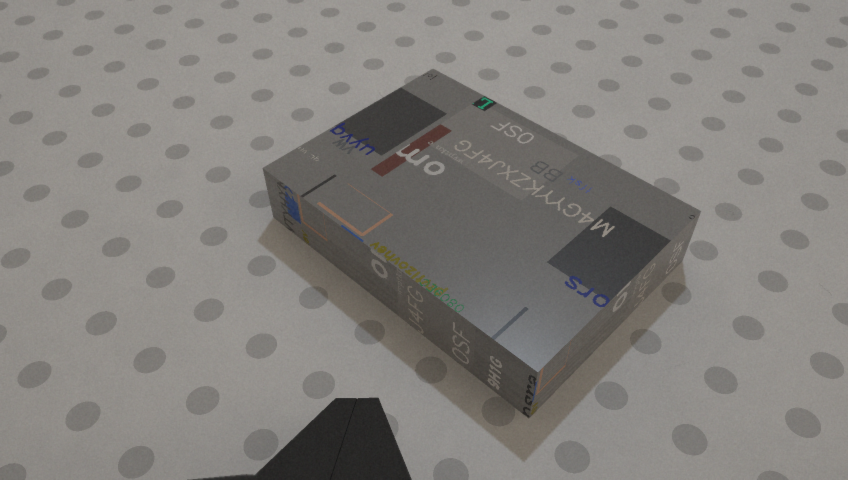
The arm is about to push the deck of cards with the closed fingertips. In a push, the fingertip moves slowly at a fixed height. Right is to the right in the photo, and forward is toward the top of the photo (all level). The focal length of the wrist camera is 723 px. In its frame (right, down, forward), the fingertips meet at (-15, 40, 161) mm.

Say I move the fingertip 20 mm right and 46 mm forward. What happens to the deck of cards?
It slides along with almost no turn.

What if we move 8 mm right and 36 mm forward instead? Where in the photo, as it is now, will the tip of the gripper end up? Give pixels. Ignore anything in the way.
(398, 293)
